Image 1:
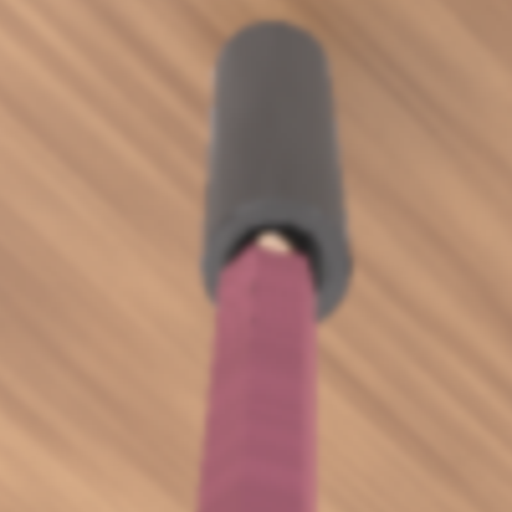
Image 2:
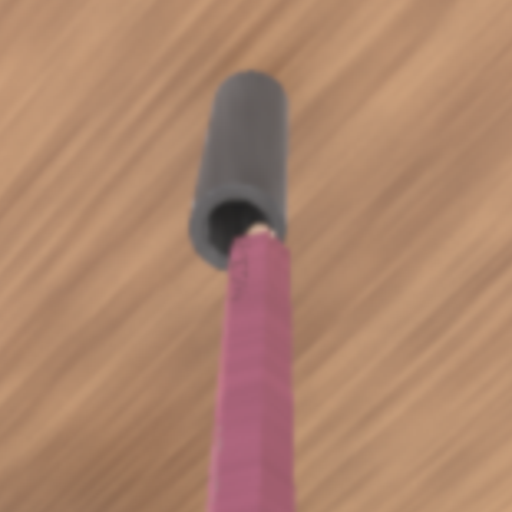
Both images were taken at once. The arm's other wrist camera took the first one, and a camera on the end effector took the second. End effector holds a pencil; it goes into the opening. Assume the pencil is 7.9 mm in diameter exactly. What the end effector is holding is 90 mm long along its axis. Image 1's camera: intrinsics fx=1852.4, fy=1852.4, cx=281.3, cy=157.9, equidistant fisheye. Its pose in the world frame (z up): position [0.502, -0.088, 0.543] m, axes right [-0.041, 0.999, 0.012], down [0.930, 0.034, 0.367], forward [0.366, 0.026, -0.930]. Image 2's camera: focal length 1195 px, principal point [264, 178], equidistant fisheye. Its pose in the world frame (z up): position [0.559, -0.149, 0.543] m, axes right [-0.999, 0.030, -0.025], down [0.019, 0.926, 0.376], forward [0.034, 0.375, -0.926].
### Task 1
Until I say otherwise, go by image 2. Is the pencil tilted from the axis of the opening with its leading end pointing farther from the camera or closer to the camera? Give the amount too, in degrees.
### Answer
Farther, 1°
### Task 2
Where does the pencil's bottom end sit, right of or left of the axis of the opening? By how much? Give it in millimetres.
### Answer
Right, 3 mm
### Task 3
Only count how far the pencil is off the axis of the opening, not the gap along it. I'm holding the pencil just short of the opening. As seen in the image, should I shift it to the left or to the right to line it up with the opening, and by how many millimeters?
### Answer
To the left, 3 mm
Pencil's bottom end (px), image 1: [270, 237]
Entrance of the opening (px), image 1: [276, 270]
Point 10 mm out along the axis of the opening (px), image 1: [277, 323]
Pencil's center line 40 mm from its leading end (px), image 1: [259, 480]
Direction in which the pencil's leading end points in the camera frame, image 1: [0.01, -0.35, 0.94]
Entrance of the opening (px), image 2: [237, 230]
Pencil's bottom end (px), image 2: [260, 226]
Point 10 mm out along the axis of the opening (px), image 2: [233, 264]
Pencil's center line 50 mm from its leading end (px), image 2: [252, 436]
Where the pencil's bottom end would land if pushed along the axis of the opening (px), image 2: [260, 225]
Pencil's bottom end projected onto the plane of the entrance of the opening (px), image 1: [270, 236]
